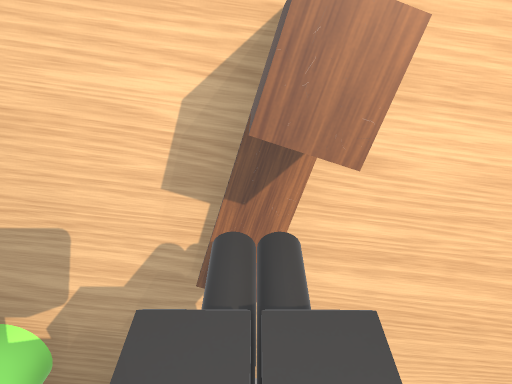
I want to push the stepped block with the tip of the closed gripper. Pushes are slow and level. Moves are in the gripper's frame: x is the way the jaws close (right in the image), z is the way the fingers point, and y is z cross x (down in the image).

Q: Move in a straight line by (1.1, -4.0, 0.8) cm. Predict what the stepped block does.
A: It slides along with almost no turn.

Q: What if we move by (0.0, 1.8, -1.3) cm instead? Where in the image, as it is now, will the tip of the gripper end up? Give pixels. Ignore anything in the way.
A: (256, 328)

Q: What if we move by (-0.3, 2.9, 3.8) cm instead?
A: (250, 244)
